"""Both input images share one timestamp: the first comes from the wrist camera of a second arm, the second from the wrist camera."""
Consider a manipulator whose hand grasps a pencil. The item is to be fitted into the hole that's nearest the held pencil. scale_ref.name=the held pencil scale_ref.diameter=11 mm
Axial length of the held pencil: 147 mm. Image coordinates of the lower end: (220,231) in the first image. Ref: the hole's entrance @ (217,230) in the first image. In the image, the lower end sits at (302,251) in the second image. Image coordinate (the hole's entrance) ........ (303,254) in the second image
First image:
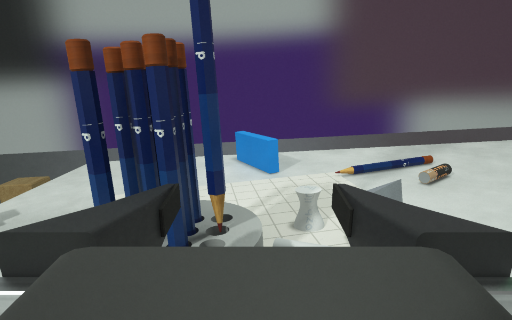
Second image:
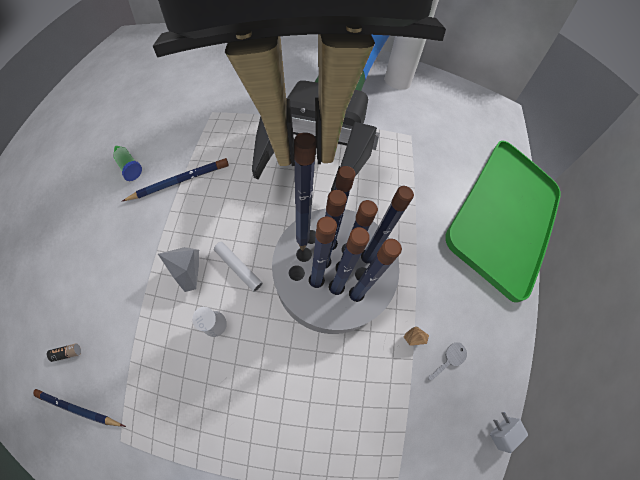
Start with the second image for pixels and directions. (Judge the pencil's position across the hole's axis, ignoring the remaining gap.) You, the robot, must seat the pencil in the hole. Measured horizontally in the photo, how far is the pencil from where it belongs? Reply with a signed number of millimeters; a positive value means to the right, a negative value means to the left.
-1.3 mm
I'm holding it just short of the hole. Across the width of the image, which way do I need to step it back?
To the right.
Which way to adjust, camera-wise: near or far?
Near.
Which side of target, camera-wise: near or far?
Far.
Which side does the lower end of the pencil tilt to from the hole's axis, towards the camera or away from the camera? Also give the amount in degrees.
0°
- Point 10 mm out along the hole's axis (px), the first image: (216,214)
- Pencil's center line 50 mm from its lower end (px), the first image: (213,149)
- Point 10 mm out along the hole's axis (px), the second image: (304,250)
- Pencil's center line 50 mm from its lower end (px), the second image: (303,227)
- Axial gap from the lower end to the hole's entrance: 0.2 mm
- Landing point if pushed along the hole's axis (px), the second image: (302,251)
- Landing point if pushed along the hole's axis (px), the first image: (220,232)
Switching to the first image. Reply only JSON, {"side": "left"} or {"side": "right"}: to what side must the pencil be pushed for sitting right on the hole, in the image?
{"side": "left"}
